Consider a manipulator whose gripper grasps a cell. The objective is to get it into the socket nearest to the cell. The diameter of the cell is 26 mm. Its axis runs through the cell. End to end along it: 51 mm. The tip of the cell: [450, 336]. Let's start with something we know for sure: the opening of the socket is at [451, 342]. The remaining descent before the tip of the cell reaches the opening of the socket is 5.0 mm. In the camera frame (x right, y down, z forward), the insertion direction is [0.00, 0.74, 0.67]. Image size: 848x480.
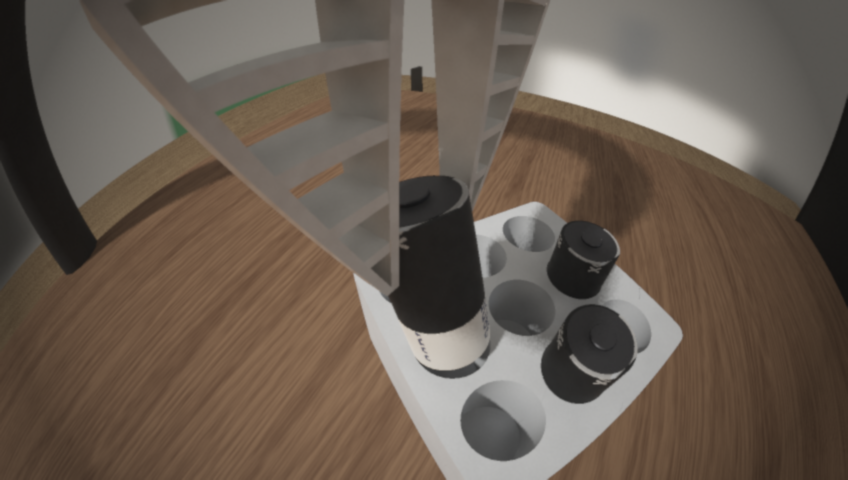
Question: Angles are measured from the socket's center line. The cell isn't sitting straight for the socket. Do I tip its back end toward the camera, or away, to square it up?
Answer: Toward
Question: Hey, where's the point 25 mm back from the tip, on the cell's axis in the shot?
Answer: [434, 280]
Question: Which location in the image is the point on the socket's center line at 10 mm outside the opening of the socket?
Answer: [454, 327]
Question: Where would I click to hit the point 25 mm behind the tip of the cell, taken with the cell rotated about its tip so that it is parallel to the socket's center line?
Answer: [456, 288]
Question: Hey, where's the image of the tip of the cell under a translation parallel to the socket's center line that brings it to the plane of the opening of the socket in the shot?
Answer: [449, 343]
